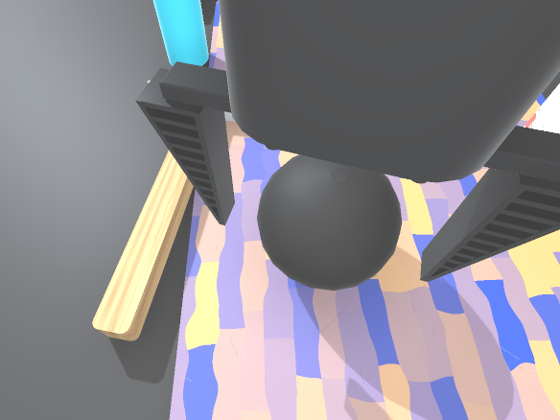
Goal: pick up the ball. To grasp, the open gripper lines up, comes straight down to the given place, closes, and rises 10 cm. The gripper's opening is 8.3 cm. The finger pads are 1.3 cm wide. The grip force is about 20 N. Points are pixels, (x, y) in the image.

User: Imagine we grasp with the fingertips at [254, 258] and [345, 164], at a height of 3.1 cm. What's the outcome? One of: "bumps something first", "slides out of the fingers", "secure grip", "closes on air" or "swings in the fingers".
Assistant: secure grip
